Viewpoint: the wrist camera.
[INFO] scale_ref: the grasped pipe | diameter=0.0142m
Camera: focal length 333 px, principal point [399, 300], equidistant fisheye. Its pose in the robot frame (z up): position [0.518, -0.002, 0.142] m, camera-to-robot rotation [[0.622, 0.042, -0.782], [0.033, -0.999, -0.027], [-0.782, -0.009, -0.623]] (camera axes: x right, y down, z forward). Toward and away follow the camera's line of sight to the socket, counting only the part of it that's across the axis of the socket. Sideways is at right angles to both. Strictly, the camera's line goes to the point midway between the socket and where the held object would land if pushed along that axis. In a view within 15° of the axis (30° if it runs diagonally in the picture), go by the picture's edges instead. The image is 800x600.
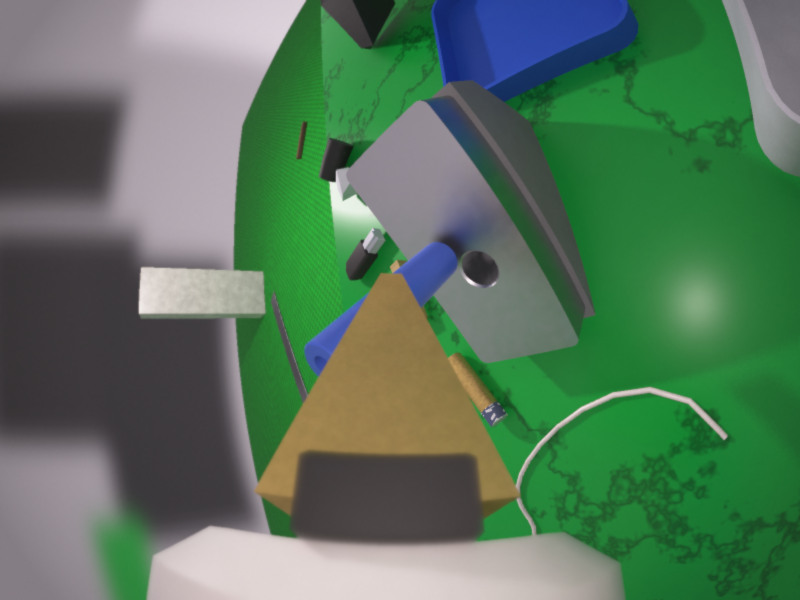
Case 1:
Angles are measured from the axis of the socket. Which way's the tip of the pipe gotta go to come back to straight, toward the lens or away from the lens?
Toward
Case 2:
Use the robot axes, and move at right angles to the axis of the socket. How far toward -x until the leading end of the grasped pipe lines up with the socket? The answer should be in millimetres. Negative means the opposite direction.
-11
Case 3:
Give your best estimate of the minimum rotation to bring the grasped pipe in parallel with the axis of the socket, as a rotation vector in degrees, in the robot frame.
[5, -2, -2]
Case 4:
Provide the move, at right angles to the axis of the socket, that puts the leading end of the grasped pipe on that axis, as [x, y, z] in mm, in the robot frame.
[11.3, -5.6, -6.5]
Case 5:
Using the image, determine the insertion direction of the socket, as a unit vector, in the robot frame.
[-0.18, 0.57, -0.80]
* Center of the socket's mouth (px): [478, 269]
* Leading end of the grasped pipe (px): [439, 259]
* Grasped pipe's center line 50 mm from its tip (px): [355, 337]
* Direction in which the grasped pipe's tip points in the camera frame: [0.53, -0.50, 0.69]
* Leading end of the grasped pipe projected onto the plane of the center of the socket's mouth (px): [445, 254]
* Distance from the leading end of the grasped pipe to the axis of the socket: 14 mm
